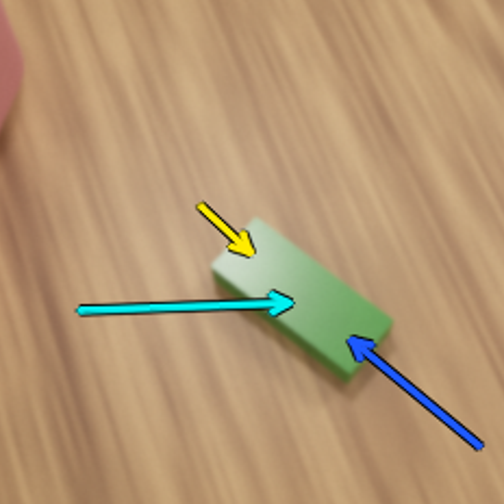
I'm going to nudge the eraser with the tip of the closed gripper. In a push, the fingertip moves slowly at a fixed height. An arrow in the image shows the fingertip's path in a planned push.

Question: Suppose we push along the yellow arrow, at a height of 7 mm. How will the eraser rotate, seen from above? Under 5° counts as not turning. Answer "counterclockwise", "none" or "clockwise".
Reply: none
